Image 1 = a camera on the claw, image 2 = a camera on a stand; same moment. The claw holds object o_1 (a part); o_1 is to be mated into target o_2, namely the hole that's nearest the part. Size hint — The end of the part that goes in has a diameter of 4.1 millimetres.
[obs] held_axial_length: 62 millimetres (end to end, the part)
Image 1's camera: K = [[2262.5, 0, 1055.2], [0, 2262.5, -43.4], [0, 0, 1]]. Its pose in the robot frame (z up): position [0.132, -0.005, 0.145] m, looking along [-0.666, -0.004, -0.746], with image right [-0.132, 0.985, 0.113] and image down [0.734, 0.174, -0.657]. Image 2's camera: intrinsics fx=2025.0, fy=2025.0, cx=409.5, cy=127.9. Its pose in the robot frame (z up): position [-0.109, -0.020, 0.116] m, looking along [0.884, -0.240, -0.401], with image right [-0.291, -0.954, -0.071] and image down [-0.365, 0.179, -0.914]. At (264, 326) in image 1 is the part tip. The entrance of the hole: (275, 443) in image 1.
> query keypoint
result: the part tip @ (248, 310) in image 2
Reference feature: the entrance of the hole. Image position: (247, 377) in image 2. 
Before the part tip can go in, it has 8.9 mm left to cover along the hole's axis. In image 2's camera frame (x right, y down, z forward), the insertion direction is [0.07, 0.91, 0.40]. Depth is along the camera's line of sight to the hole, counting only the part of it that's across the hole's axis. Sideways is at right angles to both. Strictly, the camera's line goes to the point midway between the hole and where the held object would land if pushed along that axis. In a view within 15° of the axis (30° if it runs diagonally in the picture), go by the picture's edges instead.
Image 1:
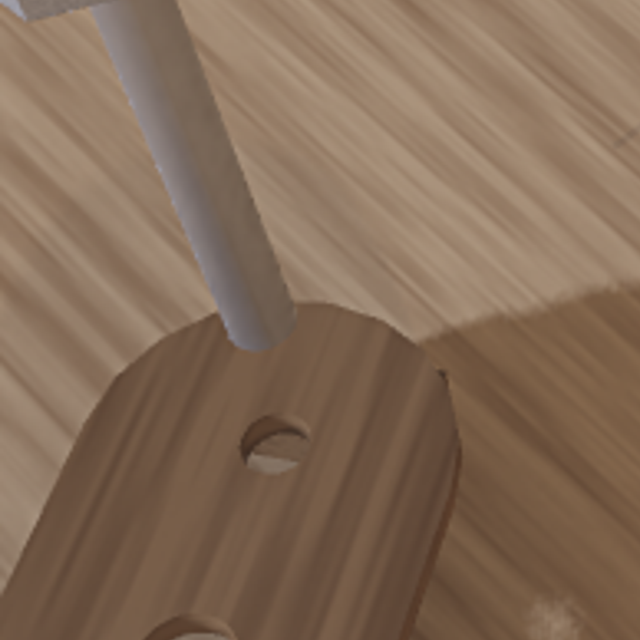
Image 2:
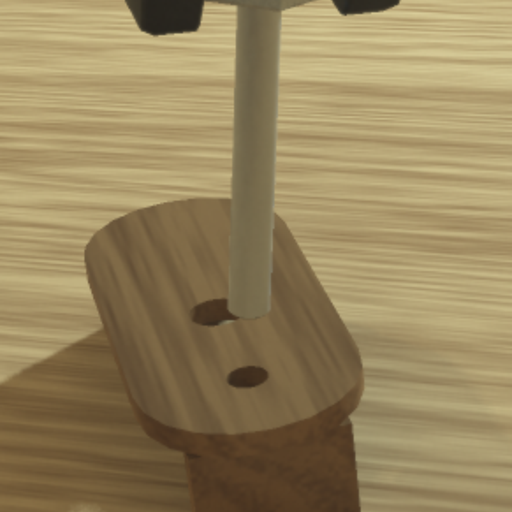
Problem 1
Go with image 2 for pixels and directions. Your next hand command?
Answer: Tilt the part's top 7° left and 2° to the far side, pivoting on its tip. Move the part 1 mm left and 3 mm to the far side. Then push it straight in.
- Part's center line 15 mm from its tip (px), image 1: (199, 166)
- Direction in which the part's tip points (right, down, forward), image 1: [0.00, 0.72, 0.70]
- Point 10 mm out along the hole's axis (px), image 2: (236, 288)
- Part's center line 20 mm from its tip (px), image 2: (255, 123)
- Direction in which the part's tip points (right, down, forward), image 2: [-0.06, 0.91, 0.42]
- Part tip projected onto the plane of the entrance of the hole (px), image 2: (258, 390)
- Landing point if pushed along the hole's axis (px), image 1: (285, 401)
